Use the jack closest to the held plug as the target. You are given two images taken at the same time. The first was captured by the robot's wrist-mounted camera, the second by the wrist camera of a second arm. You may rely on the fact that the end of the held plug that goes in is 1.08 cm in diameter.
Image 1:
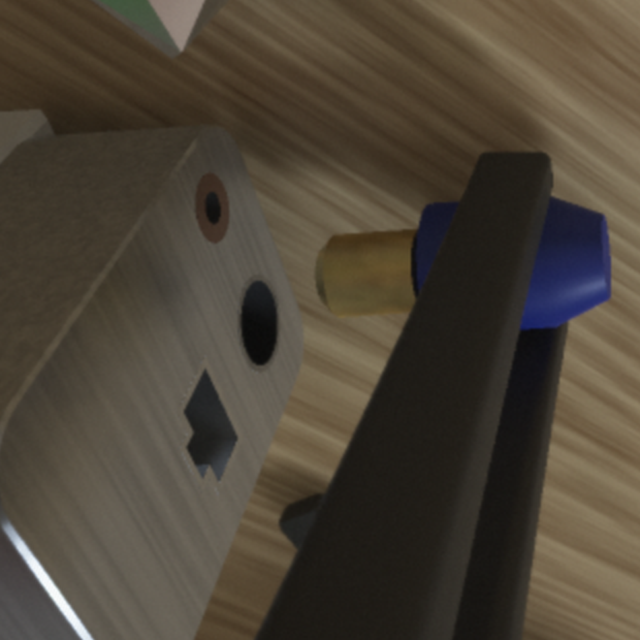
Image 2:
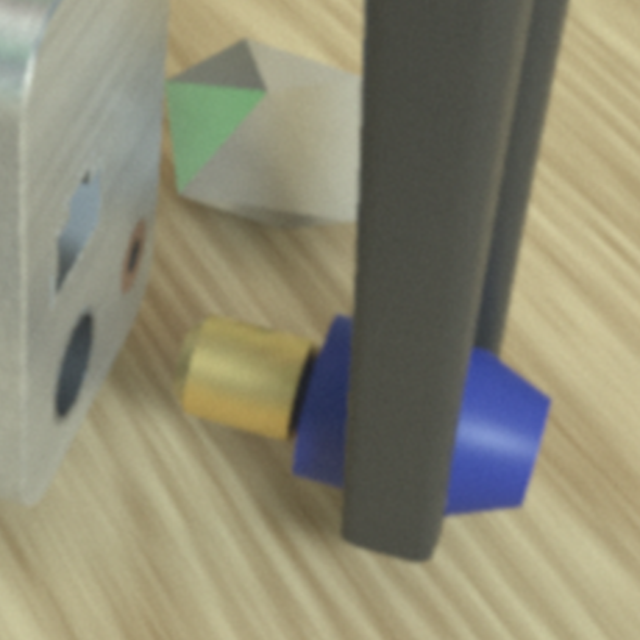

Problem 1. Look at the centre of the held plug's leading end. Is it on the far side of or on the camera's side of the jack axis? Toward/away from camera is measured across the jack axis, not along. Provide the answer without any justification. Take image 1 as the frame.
Camera's side
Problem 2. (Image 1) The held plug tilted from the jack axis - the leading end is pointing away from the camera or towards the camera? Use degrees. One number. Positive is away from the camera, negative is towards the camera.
0
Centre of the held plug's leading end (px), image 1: (326, 276)
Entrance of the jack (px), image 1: (259, 322)
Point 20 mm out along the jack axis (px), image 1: (412, 311)
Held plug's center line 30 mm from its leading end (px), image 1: (558, 260)
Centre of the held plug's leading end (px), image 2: (185, 359)
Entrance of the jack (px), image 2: (74, 365)
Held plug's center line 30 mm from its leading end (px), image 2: (473, 436)
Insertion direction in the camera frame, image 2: [-0.93, -0.26, 0.26]
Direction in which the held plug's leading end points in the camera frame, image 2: [-0.93, -0.26, 0.26]
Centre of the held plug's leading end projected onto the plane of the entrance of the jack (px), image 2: (94, 335)
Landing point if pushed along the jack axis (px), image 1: (247, 282)
